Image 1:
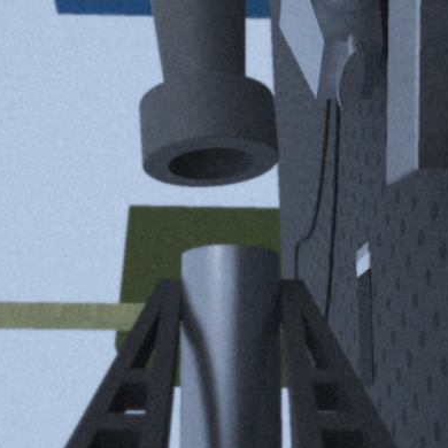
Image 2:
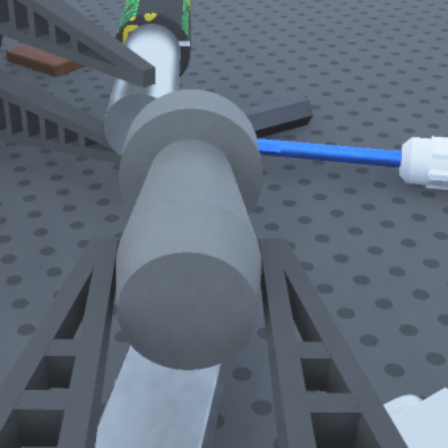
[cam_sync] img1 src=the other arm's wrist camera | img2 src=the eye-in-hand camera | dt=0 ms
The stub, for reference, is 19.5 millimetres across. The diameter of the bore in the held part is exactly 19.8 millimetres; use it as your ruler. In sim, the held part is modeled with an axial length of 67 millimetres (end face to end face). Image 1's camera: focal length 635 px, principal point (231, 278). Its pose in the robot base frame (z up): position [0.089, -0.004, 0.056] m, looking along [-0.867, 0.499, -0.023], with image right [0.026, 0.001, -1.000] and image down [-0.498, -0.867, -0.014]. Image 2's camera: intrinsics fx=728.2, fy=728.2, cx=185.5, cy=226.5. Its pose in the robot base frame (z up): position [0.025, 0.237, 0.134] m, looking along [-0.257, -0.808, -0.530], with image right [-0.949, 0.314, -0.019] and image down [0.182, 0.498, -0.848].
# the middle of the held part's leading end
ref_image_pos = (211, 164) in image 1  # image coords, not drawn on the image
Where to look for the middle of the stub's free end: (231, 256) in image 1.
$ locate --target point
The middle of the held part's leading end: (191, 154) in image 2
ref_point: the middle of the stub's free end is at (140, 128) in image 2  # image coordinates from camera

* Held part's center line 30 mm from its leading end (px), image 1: (202, 44)
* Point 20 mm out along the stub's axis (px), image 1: (231, 161)
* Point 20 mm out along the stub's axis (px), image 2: (135, 162)
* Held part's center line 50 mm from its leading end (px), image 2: (188, 259)
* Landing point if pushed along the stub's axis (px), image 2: (191, 113)
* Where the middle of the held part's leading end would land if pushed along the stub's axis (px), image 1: (210, 270)
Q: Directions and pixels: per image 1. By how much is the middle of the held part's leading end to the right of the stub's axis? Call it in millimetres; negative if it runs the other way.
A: -4.3
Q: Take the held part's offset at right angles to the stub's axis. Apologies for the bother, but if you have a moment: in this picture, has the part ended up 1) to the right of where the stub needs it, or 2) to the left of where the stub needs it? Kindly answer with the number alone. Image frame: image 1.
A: 2
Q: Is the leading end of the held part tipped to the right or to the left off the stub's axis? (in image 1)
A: Right
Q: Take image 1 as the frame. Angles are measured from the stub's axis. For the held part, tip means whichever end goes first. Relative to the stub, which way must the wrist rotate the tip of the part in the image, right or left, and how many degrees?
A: Left, 5 degrees
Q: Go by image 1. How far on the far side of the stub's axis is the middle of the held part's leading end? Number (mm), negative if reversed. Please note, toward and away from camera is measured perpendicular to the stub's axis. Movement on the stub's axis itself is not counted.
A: 13.7
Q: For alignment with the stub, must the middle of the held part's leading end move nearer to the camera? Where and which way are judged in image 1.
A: Yes
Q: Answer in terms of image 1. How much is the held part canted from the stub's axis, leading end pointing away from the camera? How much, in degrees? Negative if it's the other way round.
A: 0
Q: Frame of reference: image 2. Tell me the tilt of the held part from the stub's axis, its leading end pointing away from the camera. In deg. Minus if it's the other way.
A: 4
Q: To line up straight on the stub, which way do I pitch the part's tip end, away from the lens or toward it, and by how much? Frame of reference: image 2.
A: Toward the lens, 4°
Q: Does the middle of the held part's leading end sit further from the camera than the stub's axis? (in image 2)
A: No
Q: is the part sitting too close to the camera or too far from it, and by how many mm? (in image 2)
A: too close to the camera, 5.6 mm
